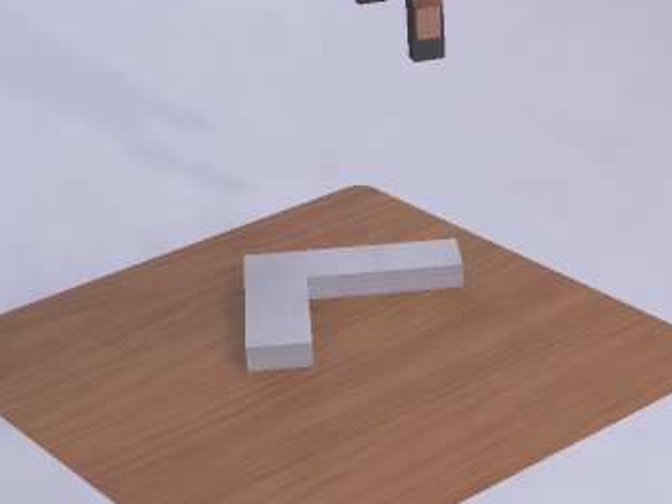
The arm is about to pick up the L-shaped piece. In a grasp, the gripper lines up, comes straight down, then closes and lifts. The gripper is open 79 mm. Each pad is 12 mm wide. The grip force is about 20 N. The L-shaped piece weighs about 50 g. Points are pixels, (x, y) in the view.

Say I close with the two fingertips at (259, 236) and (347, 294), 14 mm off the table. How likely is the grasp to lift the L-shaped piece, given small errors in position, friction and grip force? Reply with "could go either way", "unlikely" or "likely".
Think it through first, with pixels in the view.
Way in: clear.
Between the pads: nothing. They close 3 mm short of it.
Answer: unlikely
